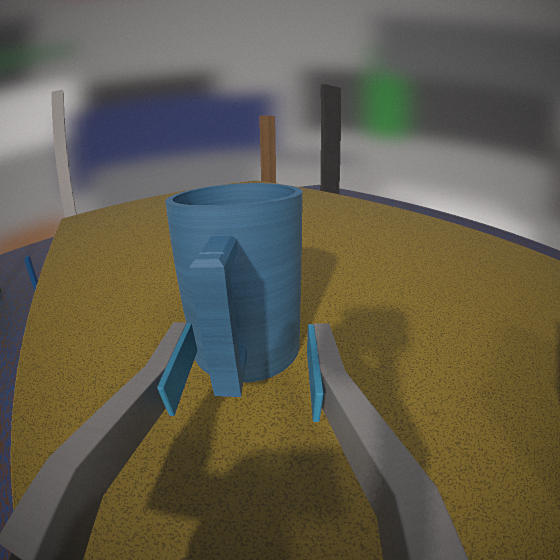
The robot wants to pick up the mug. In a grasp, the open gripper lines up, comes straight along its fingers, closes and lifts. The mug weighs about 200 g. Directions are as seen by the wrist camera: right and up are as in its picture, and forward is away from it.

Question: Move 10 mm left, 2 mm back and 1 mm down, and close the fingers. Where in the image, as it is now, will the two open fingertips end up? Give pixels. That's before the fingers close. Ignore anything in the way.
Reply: (173, 338) and (284, 341)

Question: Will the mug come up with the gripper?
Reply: Yes.
